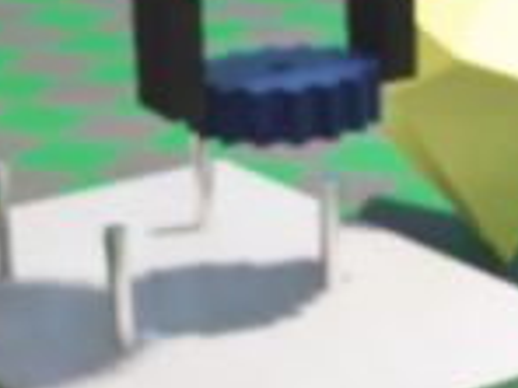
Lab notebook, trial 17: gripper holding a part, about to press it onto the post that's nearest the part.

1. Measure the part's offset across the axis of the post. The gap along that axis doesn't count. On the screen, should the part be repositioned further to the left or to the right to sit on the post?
It should be repositioned further to the right.
